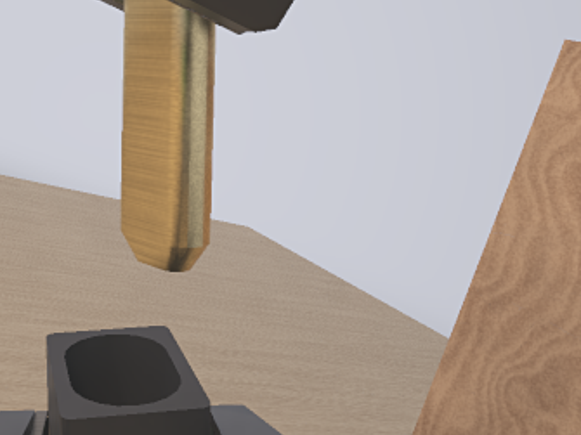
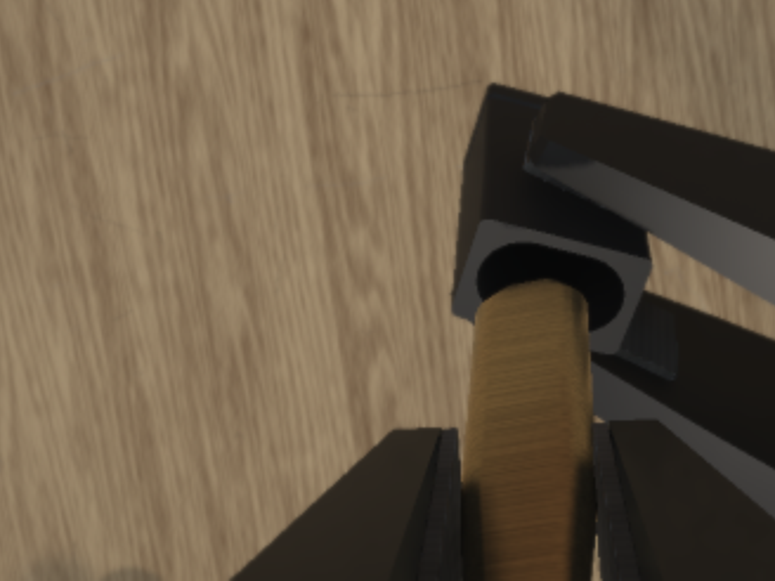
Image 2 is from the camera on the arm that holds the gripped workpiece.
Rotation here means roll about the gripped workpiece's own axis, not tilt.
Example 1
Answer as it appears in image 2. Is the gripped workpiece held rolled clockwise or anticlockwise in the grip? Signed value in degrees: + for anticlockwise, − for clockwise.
11
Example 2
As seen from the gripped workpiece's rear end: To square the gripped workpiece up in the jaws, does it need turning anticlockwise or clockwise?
Clockwise
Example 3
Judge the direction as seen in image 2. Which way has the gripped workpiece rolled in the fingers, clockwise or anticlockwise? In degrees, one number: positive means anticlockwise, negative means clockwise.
11
